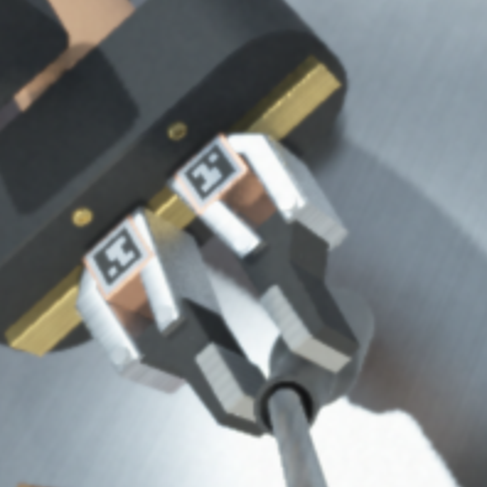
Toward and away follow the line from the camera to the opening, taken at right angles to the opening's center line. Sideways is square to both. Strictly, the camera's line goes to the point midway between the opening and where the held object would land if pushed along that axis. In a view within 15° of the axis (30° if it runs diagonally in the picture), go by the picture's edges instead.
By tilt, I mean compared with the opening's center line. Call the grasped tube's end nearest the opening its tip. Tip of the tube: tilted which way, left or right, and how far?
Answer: 11.6° to the left
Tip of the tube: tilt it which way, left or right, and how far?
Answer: 11.6° to the right
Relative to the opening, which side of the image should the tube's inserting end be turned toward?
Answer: Right
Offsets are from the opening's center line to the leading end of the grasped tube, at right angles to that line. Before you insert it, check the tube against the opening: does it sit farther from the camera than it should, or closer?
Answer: Closer
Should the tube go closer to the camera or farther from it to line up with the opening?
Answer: Farther
